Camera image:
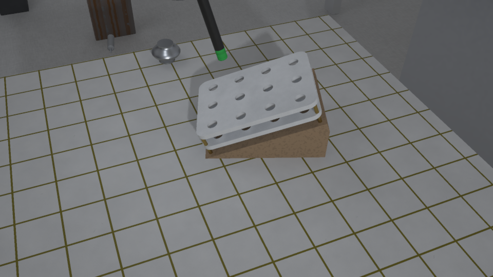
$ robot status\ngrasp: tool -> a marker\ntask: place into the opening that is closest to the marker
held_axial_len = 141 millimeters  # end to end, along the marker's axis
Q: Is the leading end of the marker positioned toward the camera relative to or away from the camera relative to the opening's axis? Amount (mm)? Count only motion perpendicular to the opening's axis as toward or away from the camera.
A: Hard to tell from this view: probably between 6 mm toward and 4 mm away. A closer look or another angle would help.

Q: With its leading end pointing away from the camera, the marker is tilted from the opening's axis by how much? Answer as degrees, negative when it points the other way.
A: -5.8

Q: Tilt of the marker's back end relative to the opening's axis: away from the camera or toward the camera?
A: away

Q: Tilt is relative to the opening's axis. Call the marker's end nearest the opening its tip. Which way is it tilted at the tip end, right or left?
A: left
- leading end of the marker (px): [223, 58]
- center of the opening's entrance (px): [239, 96]
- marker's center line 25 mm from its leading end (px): [216, 40]
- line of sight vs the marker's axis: 65.1°
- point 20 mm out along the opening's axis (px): [234, 85]
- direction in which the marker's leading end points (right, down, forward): [0.27, 0.77, 0.57]
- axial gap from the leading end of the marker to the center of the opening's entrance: 63 mm
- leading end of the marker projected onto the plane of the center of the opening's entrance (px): [241, 97]
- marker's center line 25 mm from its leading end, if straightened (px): [215, 42]
